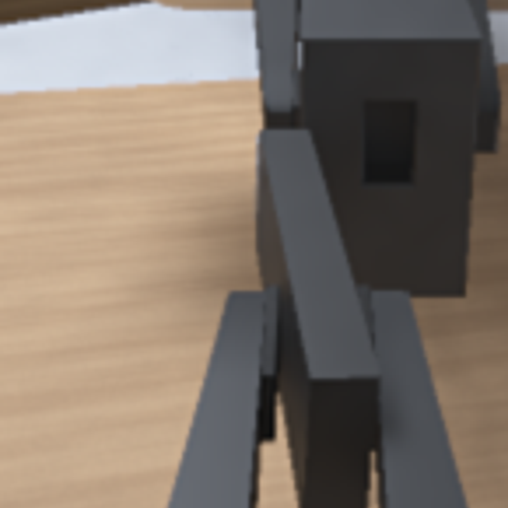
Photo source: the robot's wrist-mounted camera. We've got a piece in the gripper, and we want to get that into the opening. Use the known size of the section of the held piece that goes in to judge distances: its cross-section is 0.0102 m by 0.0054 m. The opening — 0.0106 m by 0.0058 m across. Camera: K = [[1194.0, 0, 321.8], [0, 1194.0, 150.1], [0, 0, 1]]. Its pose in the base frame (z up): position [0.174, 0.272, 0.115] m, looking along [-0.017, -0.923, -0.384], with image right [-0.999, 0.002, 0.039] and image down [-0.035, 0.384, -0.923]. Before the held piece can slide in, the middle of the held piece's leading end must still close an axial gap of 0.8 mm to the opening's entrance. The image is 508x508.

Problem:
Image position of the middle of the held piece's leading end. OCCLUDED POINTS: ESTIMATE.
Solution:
[275, 164]

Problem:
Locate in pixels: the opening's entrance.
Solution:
[389, 144]

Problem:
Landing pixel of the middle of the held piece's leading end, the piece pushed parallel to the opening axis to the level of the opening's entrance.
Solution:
[276, 161]

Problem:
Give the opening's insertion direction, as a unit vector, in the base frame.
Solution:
[0.00, -1.00, 0.03]

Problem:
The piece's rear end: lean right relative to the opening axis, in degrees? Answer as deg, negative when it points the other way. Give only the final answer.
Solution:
7.5

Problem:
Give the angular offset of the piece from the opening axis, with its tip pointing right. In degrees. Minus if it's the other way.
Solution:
-7.5

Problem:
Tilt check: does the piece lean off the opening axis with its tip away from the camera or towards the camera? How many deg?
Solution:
towards, 1.7 degrees

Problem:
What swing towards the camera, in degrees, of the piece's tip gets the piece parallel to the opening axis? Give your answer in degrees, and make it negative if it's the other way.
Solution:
-1.7

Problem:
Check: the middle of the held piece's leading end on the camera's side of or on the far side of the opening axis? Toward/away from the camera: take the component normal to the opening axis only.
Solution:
far side

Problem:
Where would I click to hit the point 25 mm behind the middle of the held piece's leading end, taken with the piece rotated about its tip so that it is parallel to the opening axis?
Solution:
[267, 272]

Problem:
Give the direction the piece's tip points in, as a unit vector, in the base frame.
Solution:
[0.13, -0.99, 0.05]

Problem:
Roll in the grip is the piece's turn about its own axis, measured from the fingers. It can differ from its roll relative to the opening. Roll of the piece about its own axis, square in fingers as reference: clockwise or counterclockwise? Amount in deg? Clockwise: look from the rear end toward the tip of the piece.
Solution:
clockwise, 3.0 degrees

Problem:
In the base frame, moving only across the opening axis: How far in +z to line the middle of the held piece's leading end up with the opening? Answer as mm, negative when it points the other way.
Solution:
3

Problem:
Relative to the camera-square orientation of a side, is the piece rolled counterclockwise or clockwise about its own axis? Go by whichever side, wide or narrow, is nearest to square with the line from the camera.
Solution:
clockwise

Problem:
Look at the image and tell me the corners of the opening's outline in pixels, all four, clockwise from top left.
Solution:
[365, 102], [415, 103], [412, 185], [363, 185]

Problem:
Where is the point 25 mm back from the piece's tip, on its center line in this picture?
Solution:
[300, 276]

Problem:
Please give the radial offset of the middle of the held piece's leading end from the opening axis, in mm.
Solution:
13 mm
